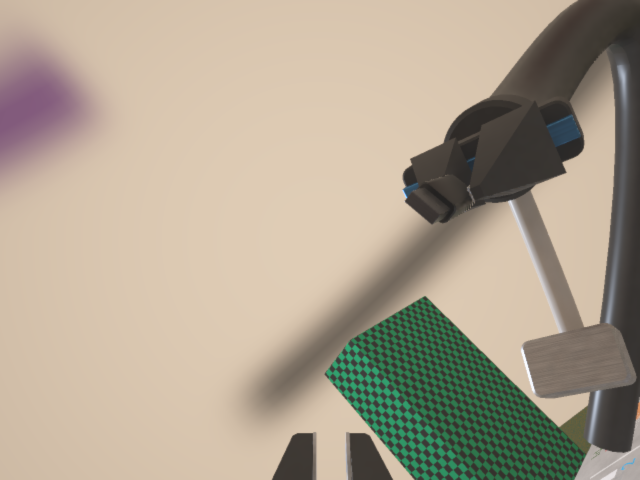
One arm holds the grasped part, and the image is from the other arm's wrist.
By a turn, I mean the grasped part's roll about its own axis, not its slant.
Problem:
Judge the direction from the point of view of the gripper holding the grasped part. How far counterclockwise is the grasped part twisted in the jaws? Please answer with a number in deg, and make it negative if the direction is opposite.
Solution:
-28.7
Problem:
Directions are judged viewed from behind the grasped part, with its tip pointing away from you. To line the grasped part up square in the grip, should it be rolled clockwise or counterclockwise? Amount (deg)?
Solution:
28.7° counterclockwise
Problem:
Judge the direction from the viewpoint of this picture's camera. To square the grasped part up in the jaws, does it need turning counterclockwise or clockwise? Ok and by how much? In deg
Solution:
28.7° clockwise
